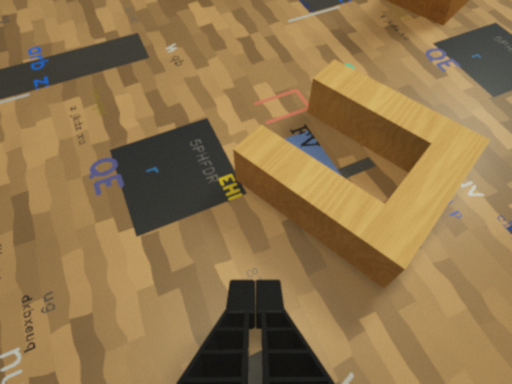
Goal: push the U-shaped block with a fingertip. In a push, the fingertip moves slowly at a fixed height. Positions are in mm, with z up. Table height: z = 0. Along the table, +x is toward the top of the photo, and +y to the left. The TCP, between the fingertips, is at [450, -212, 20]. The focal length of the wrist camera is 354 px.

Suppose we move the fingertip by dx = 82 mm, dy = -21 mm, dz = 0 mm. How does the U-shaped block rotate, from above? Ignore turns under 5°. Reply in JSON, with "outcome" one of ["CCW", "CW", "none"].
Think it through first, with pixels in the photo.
The push goes from [255, 287] to [294, 139].
In the photo, it goes mostly up.
The center of mass is at [367, 167]. Projected to the push's height, it's at [371, 161].
The push's line passes left of the center of mass.
Pushing up, left of the center of mass, turns it clockwise.
Answer: {"outcome": "CW"}
